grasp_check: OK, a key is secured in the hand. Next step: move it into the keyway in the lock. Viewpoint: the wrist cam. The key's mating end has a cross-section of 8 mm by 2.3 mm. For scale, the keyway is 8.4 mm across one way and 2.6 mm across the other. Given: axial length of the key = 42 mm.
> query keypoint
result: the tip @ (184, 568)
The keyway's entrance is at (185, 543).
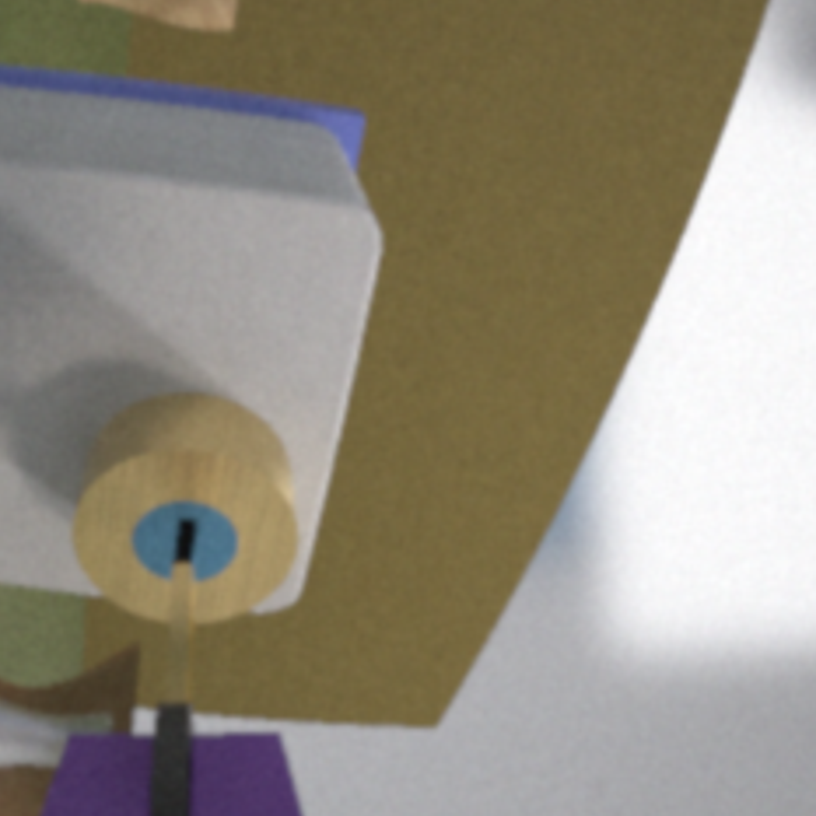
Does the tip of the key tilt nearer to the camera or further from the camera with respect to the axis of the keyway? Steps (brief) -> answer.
Tip at (184, 568)
30 mm back along its center line: (176, 769)
If it were straight, that would be at (176, 758)
The difference has a component of 12.2 px further from the camera
At about 5.69 px/mm, that's 12.2 / 5.69 = 2.1 mm
Its back end leans asin(2.1 / 30) = 4° that way, so its tip points nearer to the camera
Answer: Nearer
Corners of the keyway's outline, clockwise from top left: (178, 517), (199, 519), (191, 567), (171, 565)
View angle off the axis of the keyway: 40°
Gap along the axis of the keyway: 5.9 mm
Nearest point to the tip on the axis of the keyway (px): (183, 572)
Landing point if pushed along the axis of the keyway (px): (185, 539)
